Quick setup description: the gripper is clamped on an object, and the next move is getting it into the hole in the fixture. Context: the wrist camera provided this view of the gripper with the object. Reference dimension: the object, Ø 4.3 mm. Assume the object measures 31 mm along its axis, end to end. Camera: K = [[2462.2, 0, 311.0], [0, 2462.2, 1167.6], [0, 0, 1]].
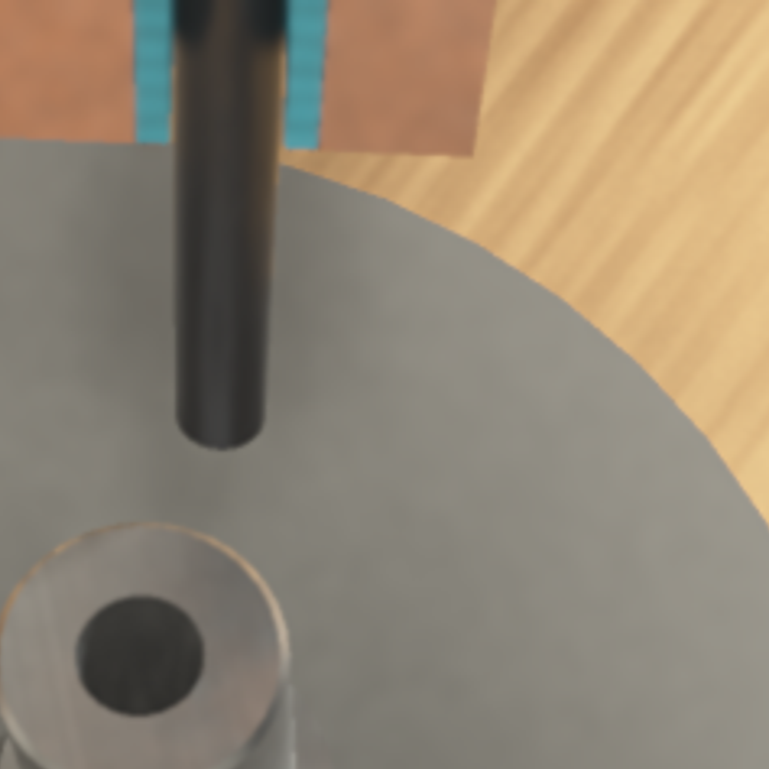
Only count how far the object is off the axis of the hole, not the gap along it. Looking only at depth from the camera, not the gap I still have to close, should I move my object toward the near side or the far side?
Toward the near side.
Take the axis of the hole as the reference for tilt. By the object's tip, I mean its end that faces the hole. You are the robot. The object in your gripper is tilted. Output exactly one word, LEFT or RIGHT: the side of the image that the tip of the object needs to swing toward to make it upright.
RIGHT
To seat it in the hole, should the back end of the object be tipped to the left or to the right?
left
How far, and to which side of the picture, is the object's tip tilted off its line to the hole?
4.6° to the left
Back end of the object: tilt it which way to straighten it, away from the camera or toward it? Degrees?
Toward the camera, 8.0°
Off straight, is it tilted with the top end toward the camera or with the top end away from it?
Top away
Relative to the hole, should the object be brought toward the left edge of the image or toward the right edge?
It should be brought toward the left edge.
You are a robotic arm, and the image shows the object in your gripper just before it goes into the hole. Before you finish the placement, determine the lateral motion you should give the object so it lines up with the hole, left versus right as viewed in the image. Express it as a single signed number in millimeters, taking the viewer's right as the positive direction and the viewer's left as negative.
-5 mm
